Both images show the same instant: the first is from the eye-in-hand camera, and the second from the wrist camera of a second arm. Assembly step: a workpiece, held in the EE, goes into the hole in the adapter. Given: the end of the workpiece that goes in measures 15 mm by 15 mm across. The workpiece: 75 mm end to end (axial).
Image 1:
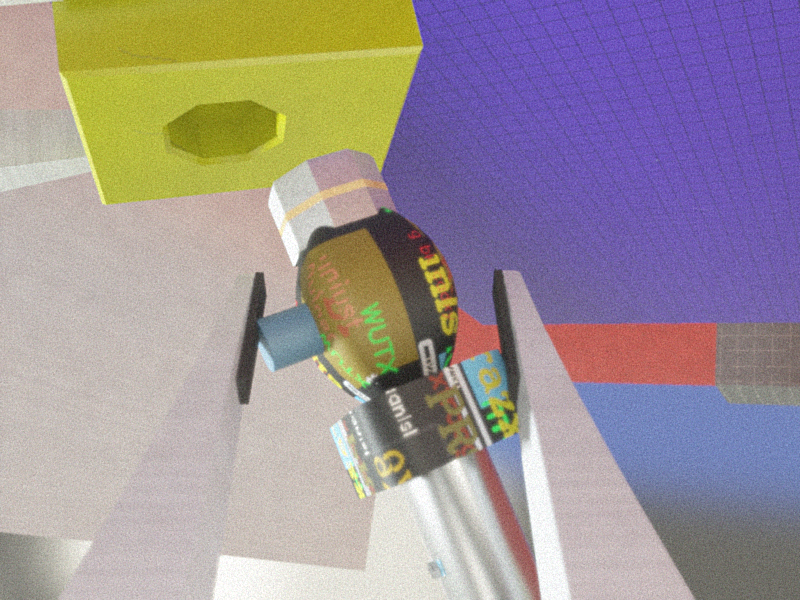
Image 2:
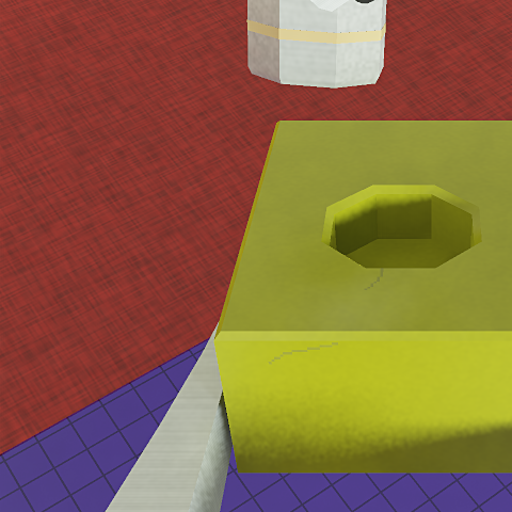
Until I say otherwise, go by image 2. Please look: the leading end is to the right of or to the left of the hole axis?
Left

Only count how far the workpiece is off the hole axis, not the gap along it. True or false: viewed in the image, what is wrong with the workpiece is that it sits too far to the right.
False

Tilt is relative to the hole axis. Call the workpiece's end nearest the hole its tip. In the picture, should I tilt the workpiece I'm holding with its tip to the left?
No

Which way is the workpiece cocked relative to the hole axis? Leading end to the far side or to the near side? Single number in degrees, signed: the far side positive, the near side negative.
-12

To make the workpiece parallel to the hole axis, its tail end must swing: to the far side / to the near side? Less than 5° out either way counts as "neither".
Near side

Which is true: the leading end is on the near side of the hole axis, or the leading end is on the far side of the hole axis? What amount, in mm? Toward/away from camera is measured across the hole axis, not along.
12.0 mm to the far side

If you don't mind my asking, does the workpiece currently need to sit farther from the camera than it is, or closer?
closer

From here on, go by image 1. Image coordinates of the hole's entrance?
(225, 134)

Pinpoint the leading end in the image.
(318, 176)

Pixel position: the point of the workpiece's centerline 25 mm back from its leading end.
(387, 338)

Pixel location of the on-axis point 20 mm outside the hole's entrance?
(245, 254)

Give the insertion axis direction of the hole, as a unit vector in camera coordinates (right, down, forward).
[-0.20, -0.93, 0.29]

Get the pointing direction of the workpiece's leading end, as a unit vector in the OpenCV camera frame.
[-0.39, -0.90, 0.17]

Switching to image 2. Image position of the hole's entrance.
(402, 223)

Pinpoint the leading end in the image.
(317, 73)

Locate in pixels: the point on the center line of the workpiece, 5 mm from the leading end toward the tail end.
(318, 29)

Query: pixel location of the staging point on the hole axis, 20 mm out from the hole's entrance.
(399, 59)

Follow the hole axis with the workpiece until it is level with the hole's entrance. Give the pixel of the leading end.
(325, 176)

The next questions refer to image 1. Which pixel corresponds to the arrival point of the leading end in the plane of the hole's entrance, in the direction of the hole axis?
(302, 92)

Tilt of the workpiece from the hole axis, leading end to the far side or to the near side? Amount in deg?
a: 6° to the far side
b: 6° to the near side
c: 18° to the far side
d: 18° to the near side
b

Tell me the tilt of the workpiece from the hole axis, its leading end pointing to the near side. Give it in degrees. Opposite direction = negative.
+6
